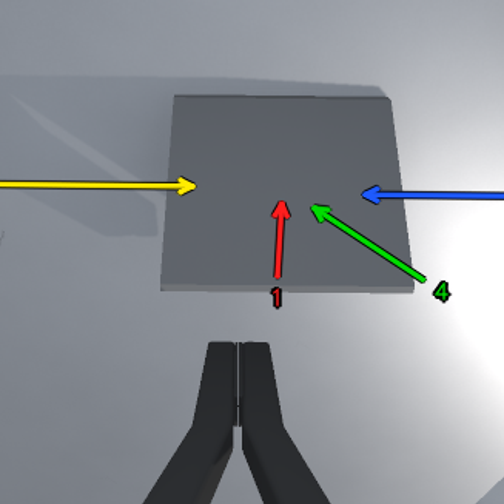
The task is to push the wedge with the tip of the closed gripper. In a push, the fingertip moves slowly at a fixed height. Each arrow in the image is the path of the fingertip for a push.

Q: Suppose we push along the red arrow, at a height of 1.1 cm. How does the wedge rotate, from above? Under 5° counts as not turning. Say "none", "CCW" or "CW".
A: none
